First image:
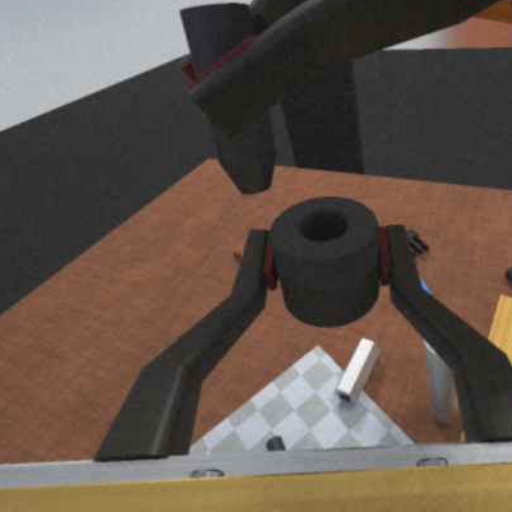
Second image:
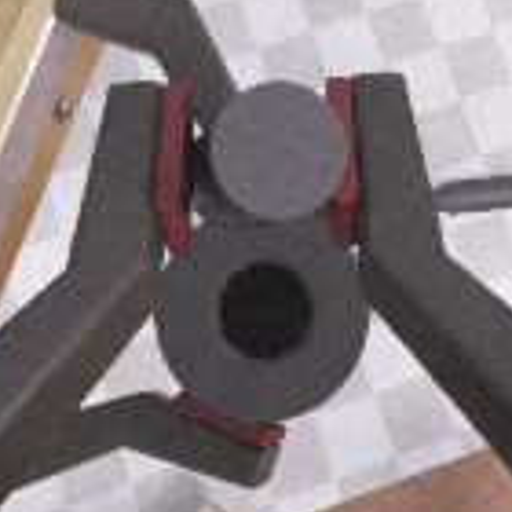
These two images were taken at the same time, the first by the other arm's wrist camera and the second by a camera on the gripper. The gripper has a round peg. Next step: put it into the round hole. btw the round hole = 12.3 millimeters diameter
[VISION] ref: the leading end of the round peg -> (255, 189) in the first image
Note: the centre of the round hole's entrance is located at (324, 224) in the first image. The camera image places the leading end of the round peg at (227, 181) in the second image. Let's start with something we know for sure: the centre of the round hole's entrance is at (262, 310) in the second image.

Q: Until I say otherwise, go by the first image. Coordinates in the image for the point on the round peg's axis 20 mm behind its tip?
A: (233, 93)

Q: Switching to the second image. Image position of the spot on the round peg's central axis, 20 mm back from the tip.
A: (253, 165)

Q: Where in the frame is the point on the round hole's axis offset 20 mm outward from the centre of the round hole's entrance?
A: (254, 314)

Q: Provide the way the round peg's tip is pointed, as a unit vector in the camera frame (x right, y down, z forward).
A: [-0.23, 0.20, 0.95]

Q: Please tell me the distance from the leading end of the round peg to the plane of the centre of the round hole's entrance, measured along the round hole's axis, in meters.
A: 0.0167

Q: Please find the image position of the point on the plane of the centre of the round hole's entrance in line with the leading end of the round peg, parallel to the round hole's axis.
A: (237, 193)

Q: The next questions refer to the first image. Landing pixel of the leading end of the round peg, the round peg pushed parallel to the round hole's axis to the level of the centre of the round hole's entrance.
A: (269, 249)

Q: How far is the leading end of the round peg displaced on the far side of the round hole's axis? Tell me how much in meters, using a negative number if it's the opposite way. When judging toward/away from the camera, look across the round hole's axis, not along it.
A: -0.0060

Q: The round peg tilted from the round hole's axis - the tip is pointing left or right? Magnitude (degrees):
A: 1° right

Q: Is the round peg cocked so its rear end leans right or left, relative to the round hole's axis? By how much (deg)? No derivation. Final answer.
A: 1° left

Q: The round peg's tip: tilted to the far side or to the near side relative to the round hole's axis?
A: Near side

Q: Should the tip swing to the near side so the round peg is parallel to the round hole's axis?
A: No

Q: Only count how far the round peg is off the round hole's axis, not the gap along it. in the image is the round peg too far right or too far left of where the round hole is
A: too far left

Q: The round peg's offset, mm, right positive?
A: -14.1 mm

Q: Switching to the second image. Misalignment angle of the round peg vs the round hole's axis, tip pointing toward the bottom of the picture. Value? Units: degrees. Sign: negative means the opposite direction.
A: -1
